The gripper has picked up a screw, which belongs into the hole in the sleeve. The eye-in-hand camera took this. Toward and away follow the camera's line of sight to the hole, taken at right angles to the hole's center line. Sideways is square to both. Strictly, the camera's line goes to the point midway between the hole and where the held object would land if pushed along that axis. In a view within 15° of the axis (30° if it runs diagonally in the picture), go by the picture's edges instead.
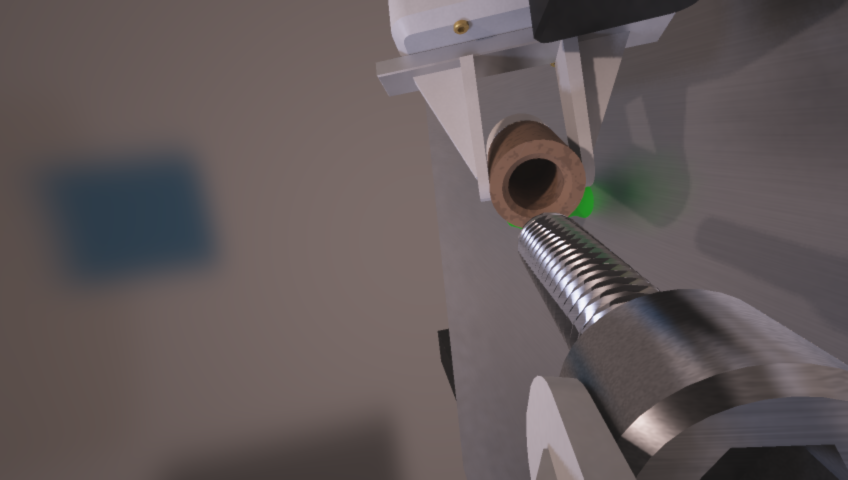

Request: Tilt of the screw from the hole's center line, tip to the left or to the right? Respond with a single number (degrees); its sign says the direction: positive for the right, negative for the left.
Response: -8

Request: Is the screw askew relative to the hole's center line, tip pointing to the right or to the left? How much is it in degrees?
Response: 8 deg left

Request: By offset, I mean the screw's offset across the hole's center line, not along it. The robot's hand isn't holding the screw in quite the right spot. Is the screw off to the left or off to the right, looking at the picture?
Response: It's off to the left.

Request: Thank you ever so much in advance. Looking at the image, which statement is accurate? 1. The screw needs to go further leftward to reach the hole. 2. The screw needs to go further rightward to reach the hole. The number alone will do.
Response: 2

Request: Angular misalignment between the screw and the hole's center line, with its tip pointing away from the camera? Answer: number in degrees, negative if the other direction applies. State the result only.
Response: 5

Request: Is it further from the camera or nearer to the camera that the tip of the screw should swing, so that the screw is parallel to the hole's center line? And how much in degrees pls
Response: 5 deg nearer

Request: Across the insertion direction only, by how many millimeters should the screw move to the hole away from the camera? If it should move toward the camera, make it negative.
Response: -4.8 mm
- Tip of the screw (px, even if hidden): (548, 241)
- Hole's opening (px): (536, 186)
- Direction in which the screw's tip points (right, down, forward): [0.06, -0.32, 0.95]
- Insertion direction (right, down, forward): [0.14, -0.44, 0.89]
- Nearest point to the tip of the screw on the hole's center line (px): (552, 221)
